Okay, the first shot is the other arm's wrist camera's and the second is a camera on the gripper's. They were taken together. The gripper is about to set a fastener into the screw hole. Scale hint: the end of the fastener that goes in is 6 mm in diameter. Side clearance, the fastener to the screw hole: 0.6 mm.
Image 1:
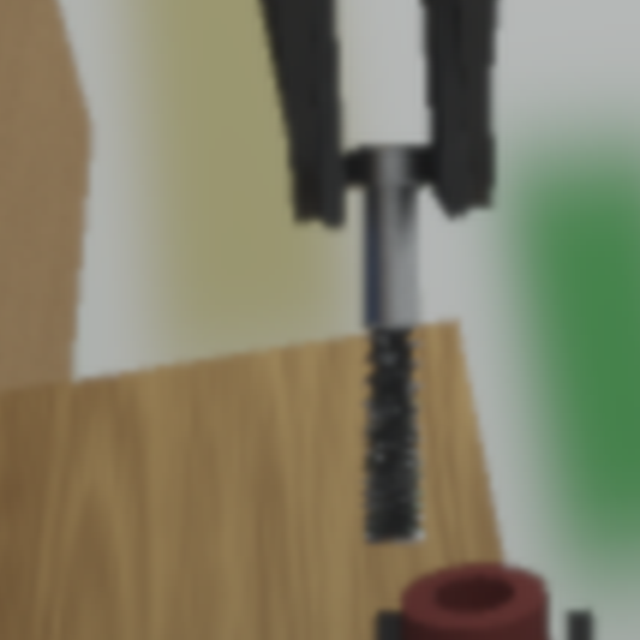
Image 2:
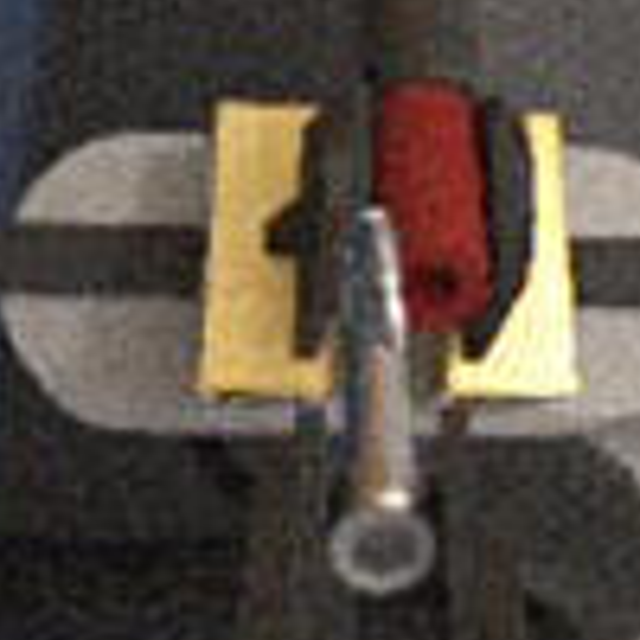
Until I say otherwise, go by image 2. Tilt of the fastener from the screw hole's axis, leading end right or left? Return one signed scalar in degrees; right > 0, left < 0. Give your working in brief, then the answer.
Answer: Leading end at (365, 233)
30 mm back along its center line: (378, 483)
If it were straight, that would be at (360, 536)
The difference has a component of 19.5 px right
At about 12.19 px/mm, that's 19.5 / 12.19 = 1.6 mm
Its back end leans asin(1.6 / 30) = 3° that way, so its leading end points left
So: -3

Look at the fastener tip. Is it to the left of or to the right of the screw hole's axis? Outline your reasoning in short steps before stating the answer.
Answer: Leading end at (365, 233), screw hole at (427, 287)
Gap along the axis ≈ 1.5 mm
Pushed straight in, it lands at (365, 221)
Its miss has a component of 60.6 px left
Scale that way ≈ 9.48 px/mm
Offset = 60.6 / 9.48 = 6.4 mm
So: left

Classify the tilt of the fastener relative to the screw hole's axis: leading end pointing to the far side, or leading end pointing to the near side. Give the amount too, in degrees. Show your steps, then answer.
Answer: If it were straight, the fastener would be seen about 49° from end-on
It's seen about 38° from end-on
Its back end leans 49 - 38 = 11° to the near side, so its leading end points to the far side
So: far side, 11°

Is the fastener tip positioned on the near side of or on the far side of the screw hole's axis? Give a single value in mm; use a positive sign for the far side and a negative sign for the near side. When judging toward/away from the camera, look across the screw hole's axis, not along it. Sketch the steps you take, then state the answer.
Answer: Image 2: leading end at (365, 233), screw hole at (427, 287)
Image 1: leading end at (392, 539), screw hole at (473, 593)
Let g be the gap along the axis, d the offset away from image 2's camera, and s the offset to the right in image 2
s ≈ -6.4 mm
In image 2 it looks -5.1 mm out along the axis: 0.78 g + 0.63 d + 0.02 s = -5.1
In image 1 it looks 4.9 mm out along the axis: 0.92 g - 0.38 d + 0.03 s = 4.9
Solving: g = 1.5 mm, d = -9.8 mm
So: -9.8
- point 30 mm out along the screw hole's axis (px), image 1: (452, 235)
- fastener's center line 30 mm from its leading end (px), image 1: (389, 207)
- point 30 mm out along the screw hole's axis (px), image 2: (436, 588)
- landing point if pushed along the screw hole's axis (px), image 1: (393, 556)
